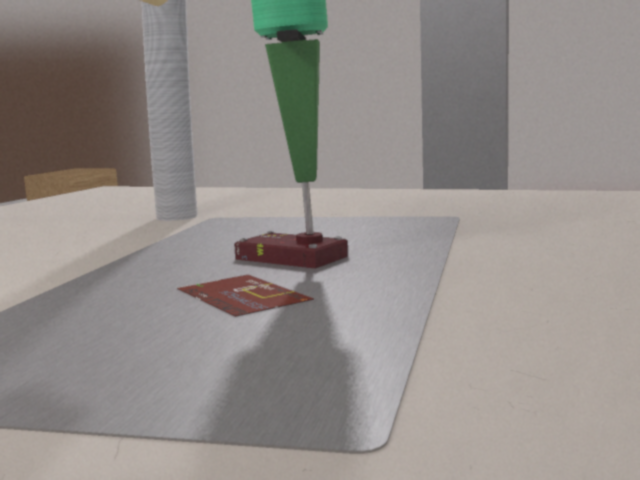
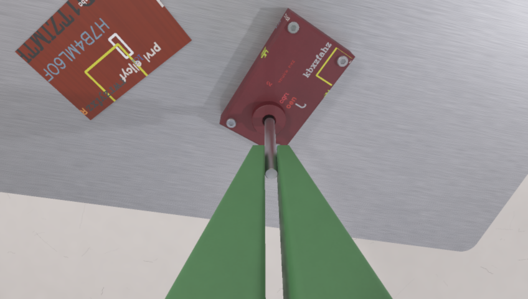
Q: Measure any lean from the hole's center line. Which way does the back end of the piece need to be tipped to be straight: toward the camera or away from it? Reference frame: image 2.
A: The back end needs to be tipped away from the camera.
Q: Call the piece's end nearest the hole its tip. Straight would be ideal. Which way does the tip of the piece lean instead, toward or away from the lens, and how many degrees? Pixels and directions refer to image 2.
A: Away from the lens, 3°
